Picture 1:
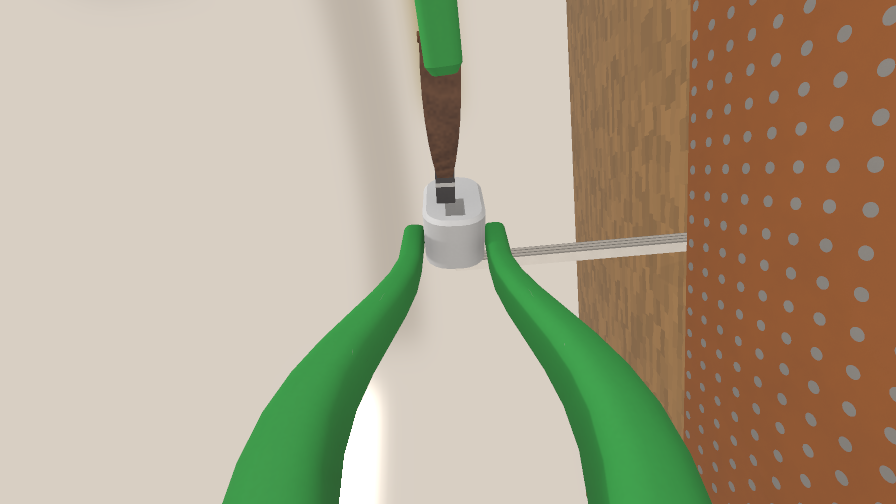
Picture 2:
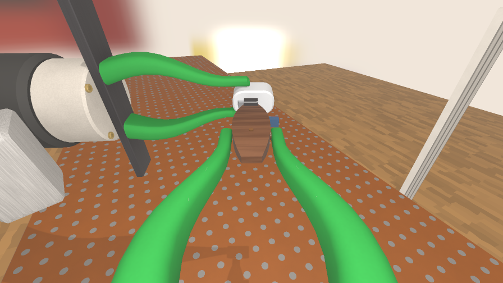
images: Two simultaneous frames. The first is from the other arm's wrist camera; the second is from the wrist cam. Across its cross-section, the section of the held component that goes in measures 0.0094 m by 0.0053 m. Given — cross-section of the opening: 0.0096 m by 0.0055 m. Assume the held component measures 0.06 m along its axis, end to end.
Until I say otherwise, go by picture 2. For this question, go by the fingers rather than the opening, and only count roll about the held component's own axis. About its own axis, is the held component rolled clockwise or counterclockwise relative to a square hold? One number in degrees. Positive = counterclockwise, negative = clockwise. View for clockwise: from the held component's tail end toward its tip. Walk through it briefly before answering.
Across its tip, its midline runs from (244, 101) to (257, 101)
Square in the fingers, that would run from (244, 101) to (257, 101)
So it's rolled about 0°
Answer: 0

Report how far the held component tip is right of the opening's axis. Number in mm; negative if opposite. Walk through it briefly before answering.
Tip at (250, 101), opening at (244, 104)
Gap along the axis ≈ 1.3 mm
Pushed straight in, it lands at (250, 100)
Its miss has a component of 6.1 px right
Scale that way ≈ 1.44 px/mm
Offset = 6.1 / 1.44 = 4.2 mm
Answer: 4.2

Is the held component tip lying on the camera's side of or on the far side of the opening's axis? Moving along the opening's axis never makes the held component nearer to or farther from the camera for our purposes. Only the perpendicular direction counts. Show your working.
Picture 2: tip at (250, 101), opening at (244, 104)
Picture 1: tip at (445, 195), opening at (454, 206)
Let g be the gap along the axis, d the offset away from picture 2's camera, and s the offset to the right in picture 2
s ≈ 4.3 mm
In picture 2 it looks -1.8 mm out along the axis: 0.46 g + 0.89 d - 0.03 s = -1.8
In picture 1 it looks 3.3 mm out along the axis: 0.87 g + 0.5 s = 3.3
Solving: g = 1.3 mm, d = -2.6 mm
Answer: camera's side

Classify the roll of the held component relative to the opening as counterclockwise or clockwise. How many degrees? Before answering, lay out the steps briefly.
Across its tip, its midline runs from (244, 101) to (257, 101)
Matched to the opening, that would run from (244, 101) to (257, 101)
So it's rolled about 0°
Answer: 0 degrees

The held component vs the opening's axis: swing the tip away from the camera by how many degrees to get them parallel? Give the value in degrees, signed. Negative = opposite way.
0
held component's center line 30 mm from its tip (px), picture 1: (441, 87)
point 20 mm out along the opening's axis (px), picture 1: (453, 138)
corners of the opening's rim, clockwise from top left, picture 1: (444, 199), (463, 198), (465, 215), (445, 215)
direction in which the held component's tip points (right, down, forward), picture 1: [0.03, 0.80, 0.60]
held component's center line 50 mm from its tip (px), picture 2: (251, 147)
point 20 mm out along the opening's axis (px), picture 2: (244, 118)
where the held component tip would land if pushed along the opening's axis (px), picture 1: (445, 199)
